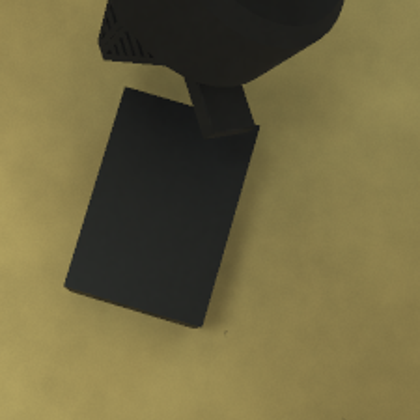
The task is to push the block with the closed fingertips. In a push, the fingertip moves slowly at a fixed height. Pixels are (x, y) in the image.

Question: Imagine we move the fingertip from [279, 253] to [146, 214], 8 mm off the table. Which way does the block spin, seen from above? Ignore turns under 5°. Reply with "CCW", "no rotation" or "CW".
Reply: no rotation

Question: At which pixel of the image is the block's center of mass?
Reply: [160, 212]
